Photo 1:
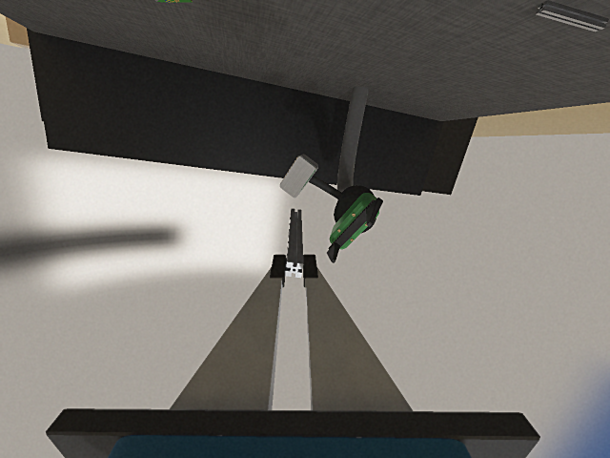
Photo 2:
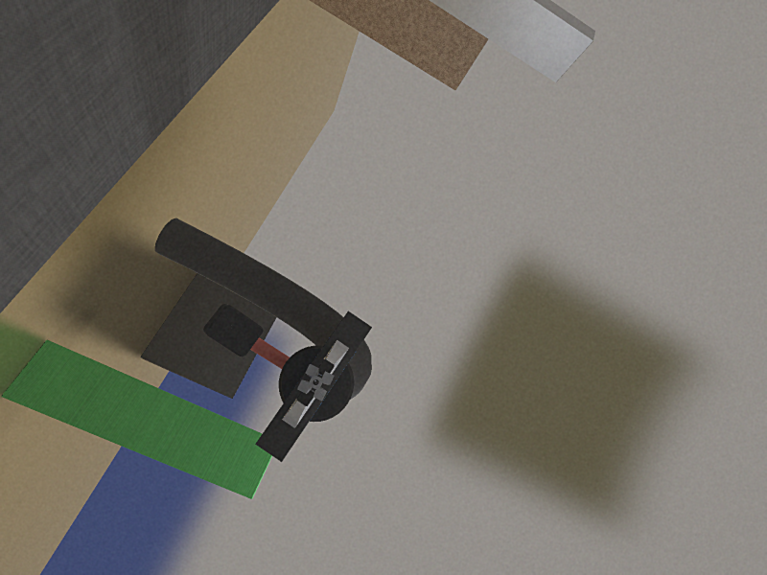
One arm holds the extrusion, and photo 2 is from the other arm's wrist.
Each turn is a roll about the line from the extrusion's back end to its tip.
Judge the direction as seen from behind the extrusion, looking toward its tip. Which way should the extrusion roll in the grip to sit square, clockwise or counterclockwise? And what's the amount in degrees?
Counterclockwise, 9 degrees

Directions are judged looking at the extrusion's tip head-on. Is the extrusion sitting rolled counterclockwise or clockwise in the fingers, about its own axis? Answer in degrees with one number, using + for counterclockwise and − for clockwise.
9

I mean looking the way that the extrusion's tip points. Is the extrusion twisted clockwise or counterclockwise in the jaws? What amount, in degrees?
Clockwise, 9 degrees

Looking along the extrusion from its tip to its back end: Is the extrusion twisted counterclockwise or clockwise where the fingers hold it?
Counterclockwise
